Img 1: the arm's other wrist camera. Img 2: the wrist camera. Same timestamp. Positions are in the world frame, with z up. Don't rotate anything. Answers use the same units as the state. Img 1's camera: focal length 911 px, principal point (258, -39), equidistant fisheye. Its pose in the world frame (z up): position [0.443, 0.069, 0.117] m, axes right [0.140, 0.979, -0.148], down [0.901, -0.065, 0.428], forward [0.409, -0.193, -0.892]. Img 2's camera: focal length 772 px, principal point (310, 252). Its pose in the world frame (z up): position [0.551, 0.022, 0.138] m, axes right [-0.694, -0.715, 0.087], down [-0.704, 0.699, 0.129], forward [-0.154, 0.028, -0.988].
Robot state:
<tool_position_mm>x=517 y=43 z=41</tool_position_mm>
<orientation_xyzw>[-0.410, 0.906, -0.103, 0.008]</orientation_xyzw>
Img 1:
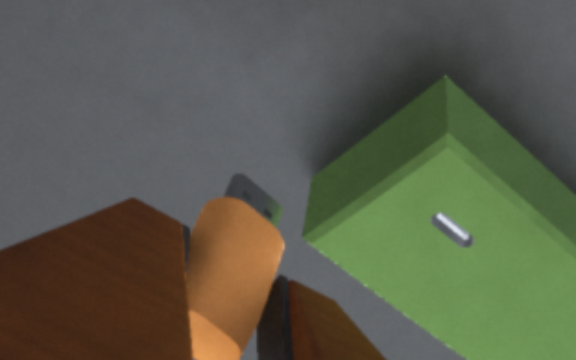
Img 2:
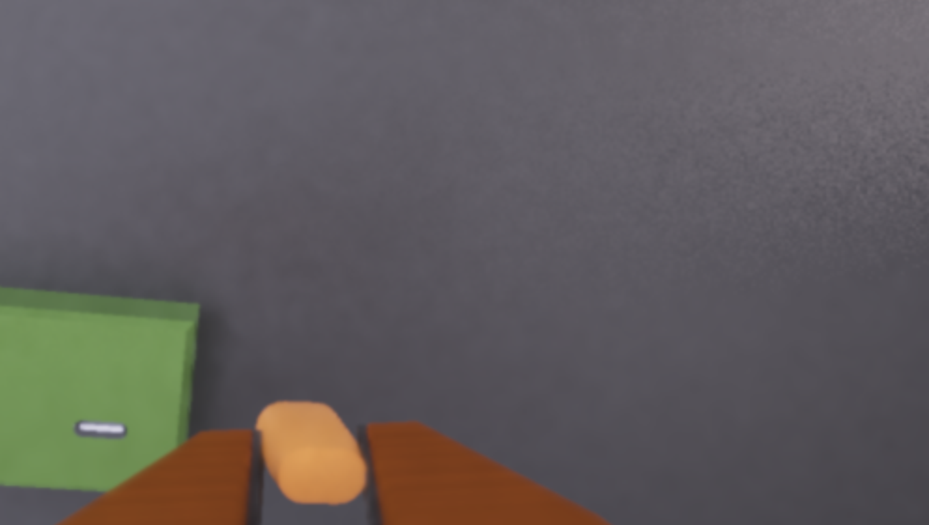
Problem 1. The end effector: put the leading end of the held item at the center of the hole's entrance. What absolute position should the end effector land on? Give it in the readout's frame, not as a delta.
x=534 y=68 z=31
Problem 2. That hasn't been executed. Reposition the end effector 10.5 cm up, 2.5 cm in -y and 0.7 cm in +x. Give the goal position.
x=524 y=18 z=146
